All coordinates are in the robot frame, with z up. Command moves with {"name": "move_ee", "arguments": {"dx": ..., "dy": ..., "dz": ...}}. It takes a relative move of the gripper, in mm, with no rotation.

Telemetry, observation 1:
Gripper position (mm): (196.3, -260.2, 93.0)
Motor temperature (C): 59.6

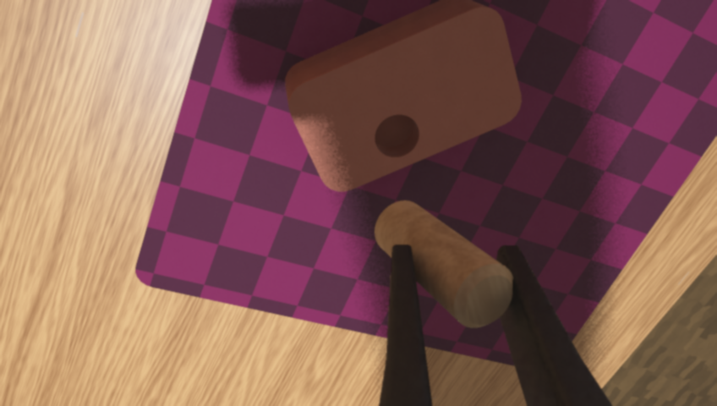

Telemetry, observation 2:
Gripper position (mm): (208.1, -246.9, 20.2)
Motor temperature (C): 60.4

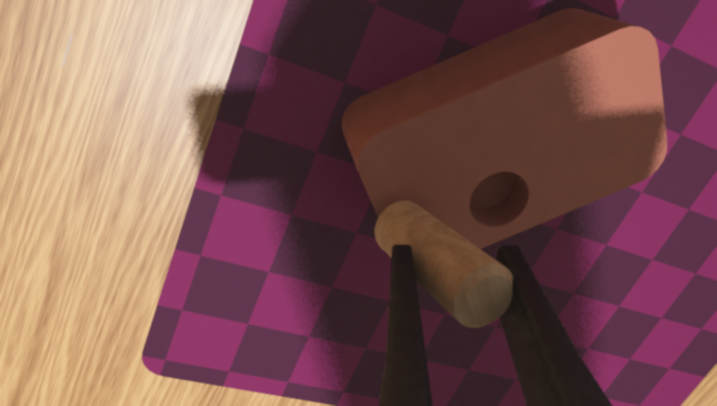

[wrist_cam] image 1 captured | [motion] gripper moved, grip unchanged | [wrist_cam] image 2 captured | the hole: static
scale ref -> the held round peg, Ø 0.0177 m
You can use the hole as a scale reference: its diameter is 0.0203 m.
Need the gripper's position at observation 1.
(196.3, -260.2, 93.0)

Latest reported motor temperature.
60.4 C
